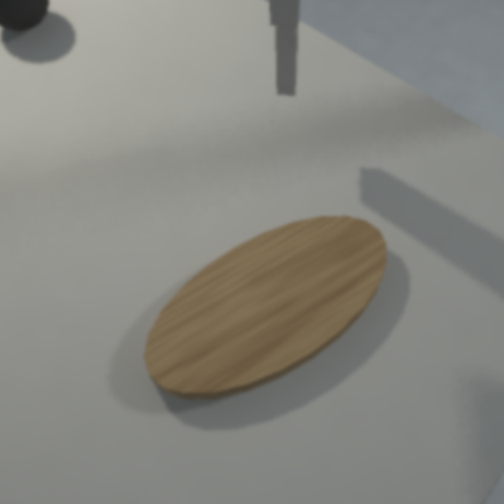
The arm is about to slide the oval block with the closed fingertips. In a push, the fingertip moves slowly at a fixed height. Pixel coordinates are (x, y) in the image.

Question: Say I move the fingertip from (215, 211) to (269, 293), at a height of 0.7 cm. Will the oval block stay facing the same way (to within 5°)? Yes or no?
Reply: Yes
